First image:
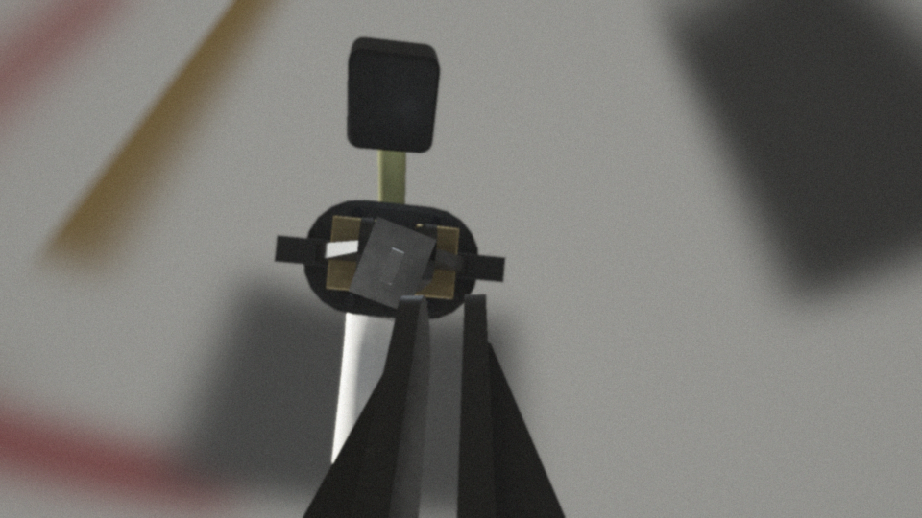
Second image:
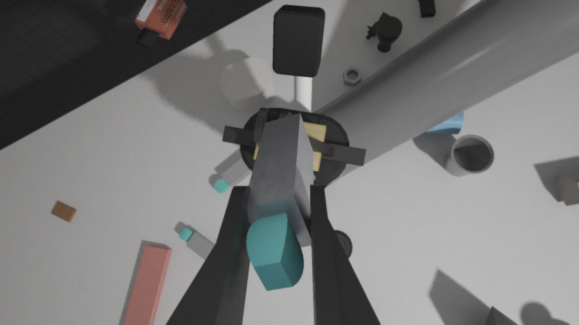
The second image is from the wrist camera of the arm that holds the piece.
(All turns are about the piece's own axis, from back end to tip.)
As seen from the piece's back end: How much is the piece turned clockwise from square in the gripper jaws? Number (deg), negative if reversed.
-15.9

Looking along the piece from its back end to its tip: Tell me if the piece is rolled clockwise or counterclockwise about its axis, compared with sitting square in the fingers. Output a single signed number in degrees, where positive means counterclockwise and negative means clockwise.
15.9

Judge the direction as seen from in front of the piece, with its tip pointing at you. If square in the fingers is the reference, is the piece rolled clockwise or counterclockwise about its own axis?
clockwise
